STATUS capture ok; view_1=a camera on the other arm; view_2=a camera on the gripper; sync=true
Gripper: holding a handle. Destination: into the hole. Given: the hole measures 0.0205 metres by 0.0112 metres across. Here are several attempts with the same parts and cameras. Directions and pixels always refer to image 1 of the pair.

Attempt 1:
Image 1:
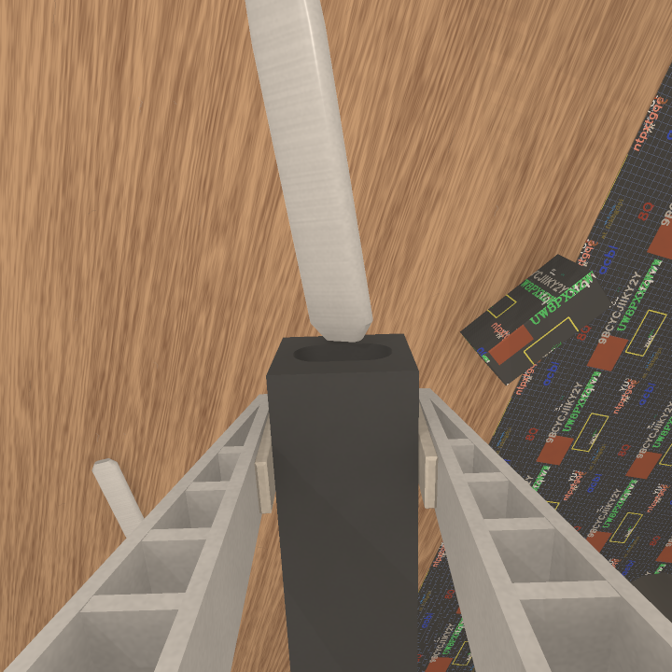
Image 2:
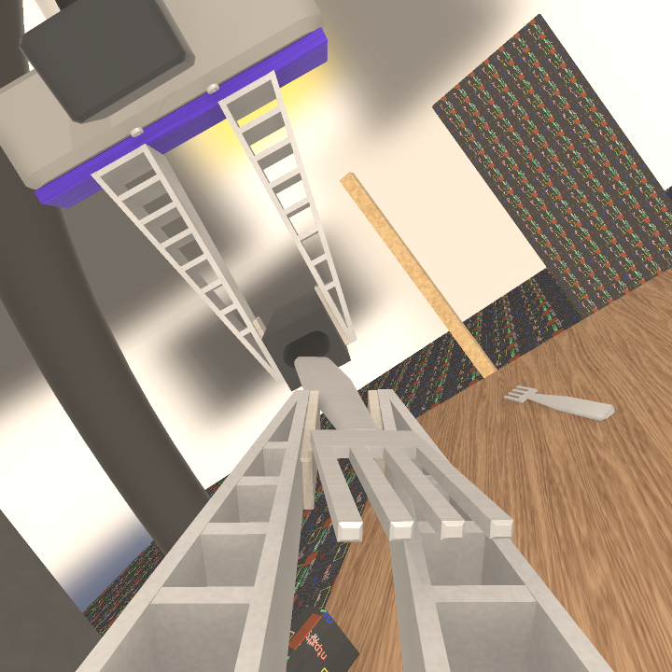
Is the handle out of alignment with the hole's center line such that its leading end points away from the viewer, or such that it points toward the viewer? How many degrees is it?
5 deg away
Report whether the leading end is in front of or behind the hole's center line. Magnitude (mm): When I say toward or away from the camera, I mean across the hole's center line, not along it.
5.4 mm behind
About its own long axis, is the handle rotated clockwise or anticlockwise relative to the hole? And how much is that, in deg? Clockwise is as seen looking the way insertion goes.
31 deg clockwise
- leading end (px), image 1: (344, 338)
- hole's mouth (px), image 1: (342, 352)
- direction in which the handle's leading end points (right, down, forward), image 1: [0.17, 0.92, 0.35]

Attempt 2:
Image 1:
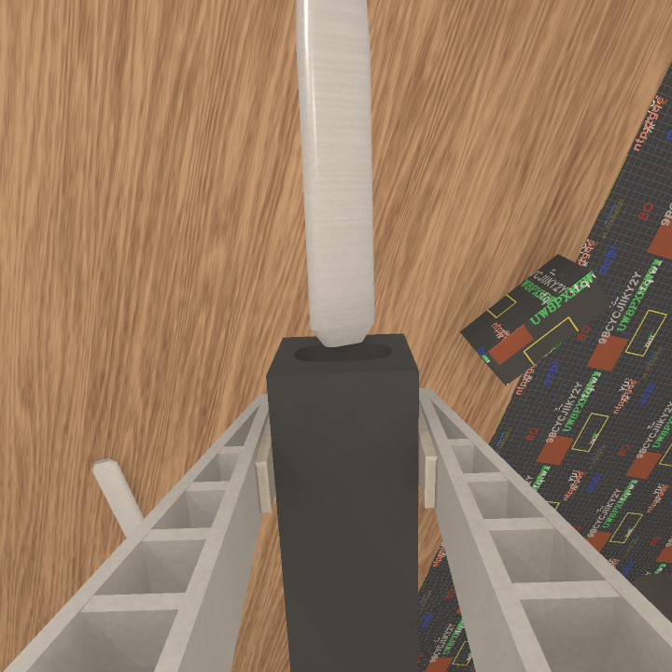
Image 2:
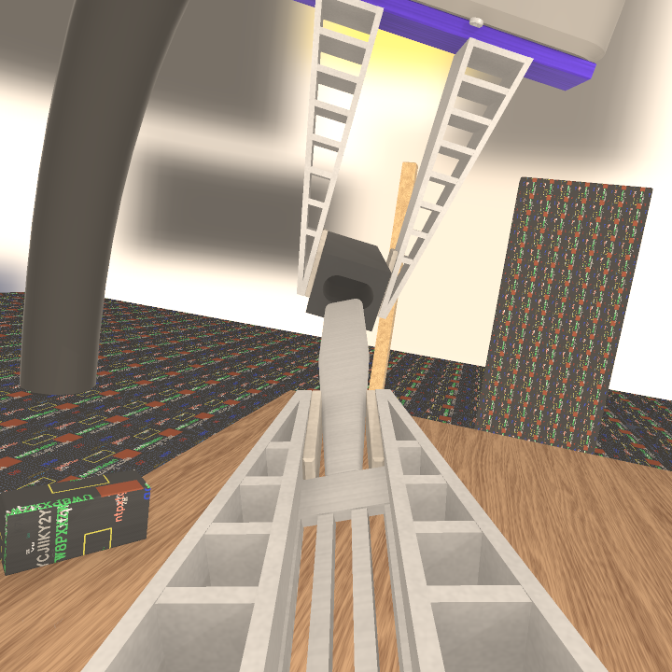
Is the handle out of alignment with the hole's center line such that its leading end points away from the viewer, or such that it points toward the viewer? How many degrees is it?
1 deg toward
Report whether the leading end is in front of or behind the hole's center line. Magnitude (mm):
5.2 mm behind
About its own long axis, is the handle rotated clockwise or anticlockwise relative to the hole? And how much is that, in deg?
29 deg anticlockwise
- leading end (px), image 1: (343, 343)
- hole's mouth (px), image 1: (342, 352)
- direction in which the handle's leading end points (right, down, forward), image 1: [0.03, 0.97, 0.25]

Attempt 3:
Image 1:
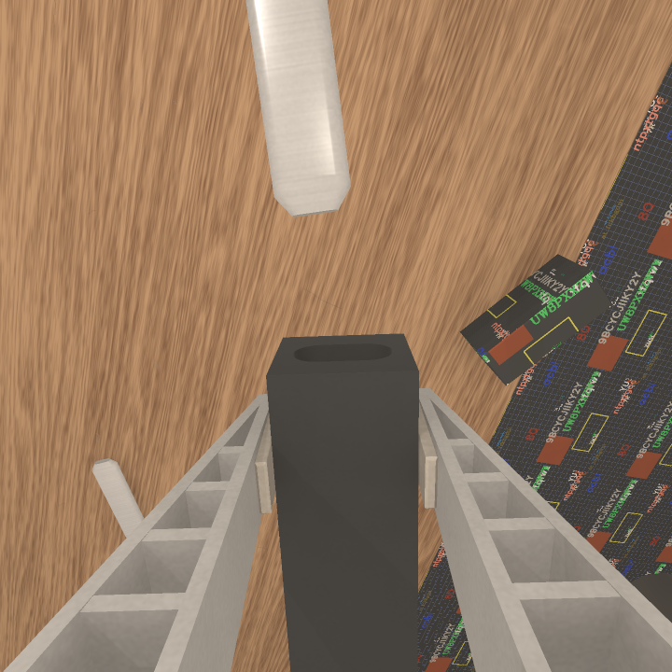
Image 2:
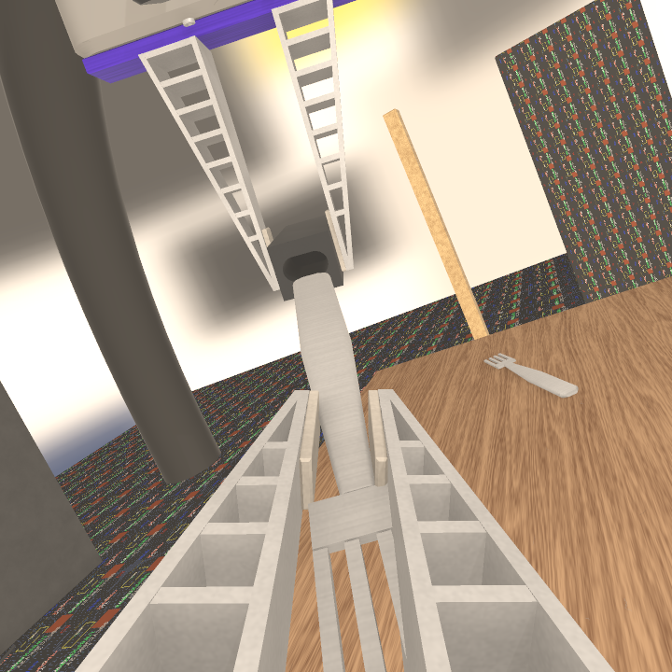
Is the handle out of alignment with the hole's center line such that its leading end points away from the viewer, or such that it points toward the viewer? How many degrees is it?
9 deg toward
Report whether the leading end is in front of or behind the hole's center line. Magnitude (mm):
0.6 mm behind
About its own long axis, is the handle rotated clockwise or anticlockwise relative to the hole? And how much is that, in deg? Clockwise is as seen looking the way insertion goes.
1 deg clockwise
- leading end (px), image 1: (315, 213)
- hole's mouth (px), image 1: (342, 352)
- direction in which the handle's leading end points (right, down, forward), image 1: [0.13, 0.98, 0.12]

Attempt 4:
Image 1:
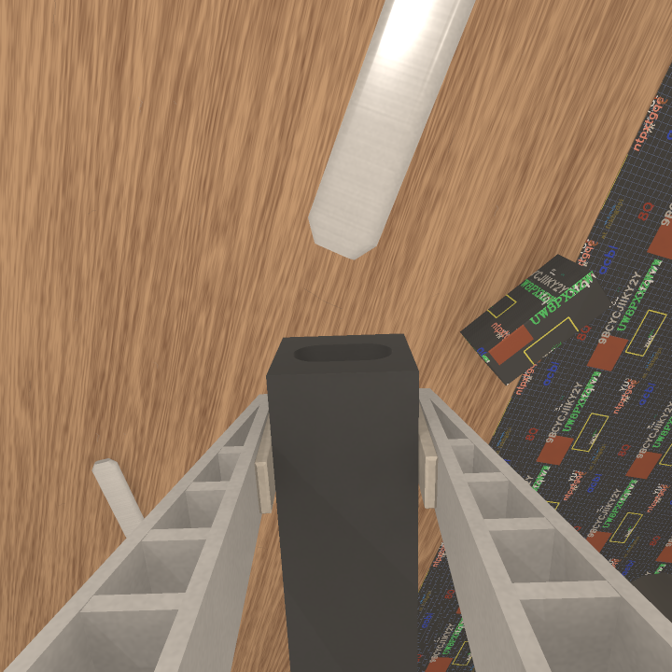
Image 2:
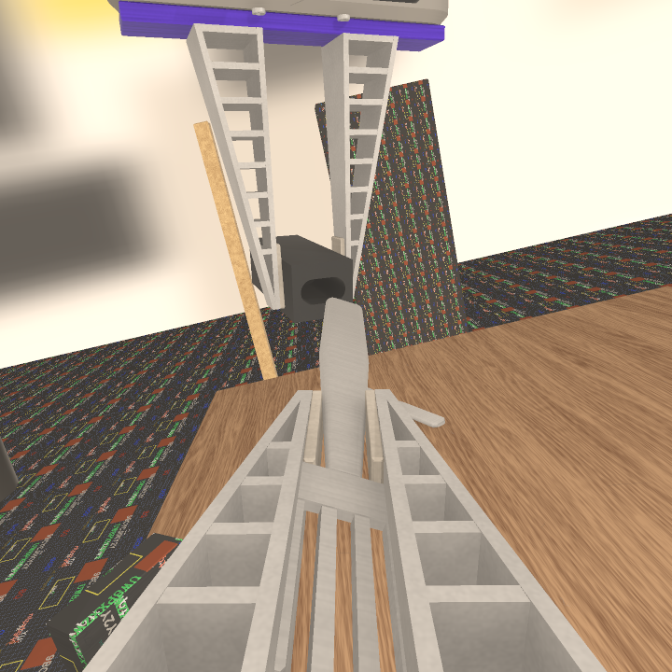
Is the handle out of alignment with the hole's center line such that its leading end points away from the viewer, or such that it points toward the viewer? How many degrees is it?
2 deg away
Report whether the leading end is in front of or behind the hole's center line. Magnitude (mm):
0.9 mm behind
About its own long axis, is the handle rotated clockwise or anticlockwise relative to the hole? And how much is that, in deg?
19 deg clockwise
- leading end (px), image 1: (334, 251)
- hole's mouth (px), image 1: (342, 352)
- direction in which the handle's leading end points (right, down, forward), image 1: [-0.36, 0.89, 0.28]

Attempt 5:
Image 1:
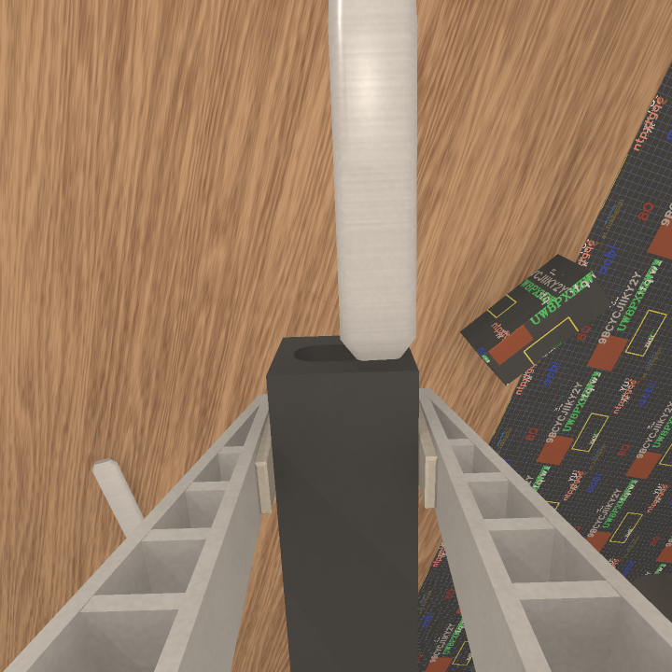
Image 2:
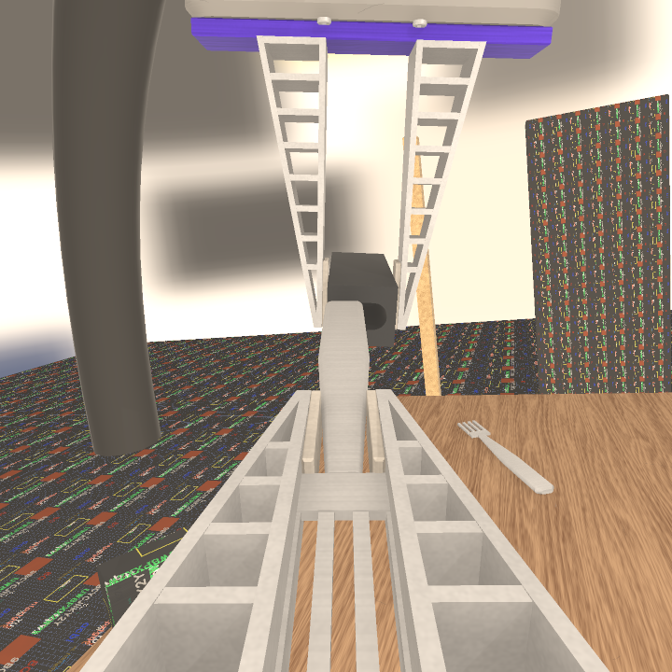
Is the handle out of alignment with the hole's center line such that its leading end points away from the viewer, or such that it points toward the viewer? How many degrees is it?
0 deg
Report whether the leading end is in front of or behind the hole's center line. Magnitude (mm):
4.3 mm in front
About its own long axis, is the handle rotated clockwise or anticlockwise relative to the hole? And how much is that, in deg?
3 deg anticlockwise
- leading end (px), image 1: (378, 357)
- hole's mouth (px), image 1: (342, 352)
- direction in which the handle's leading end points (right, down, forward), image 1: [0.04, 0.96, 0.27]

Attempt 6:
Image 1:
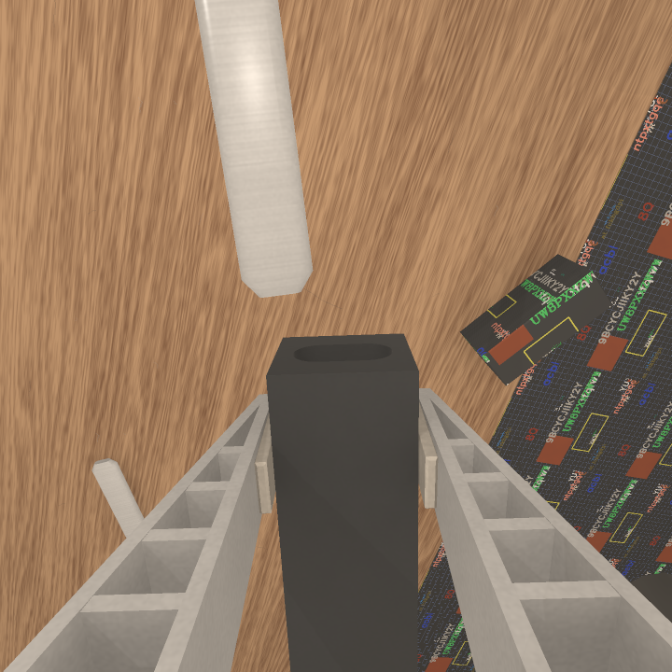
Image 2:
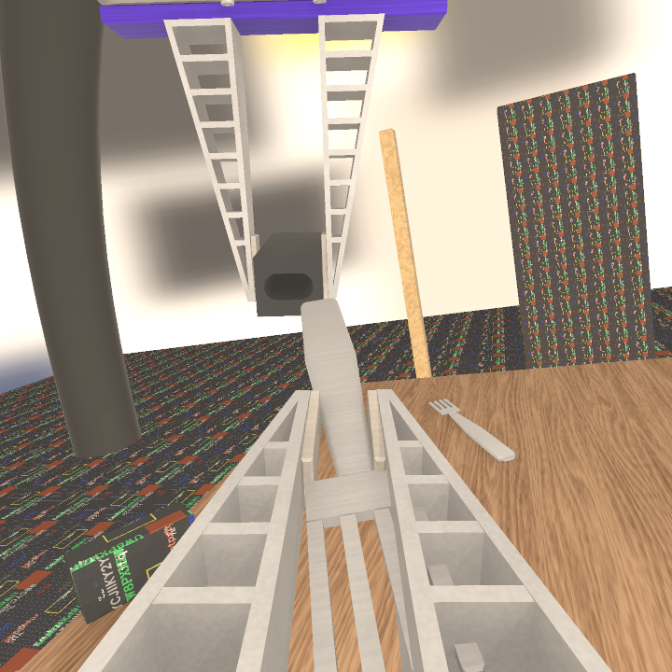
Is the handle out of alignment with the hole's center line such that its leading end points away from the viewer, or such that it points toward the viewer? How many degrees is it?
1 deg toward
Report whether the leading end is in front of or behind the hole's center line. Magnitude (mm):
5.5 mm behind
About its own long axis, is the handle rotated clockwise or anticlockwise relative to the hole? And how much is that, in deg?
7 deg anticlockwise
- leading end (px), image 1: (280, 294)
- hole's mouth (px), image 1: (342, 352)
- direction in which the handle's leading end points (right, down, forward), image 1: [0.11, 0.96, 0.26]
